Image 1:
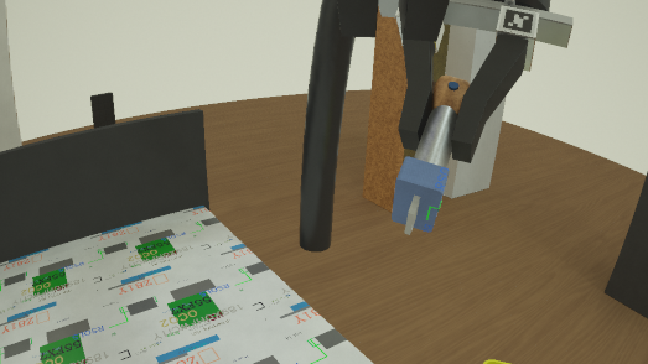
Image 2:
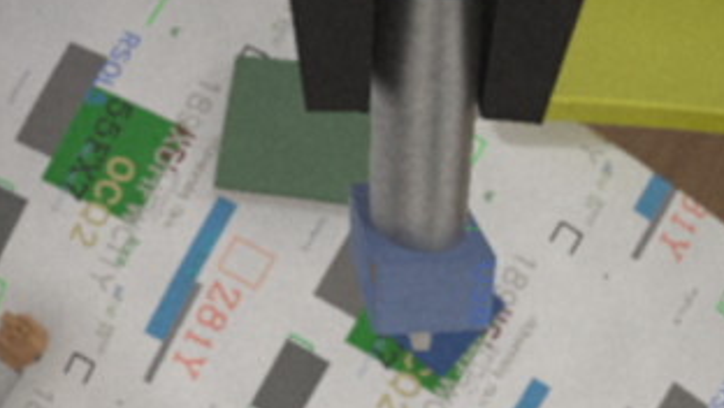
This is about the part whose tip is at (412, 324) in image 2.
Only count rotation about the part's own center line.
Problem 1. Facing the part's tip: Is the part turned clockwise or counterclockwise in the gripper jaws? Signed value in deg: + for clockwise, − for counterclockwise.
8
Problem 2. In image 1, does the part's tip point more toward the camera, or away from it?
Toward
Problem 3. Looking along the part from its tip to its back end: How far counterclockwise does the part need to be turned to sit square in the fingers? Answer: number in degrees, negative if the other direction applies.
8
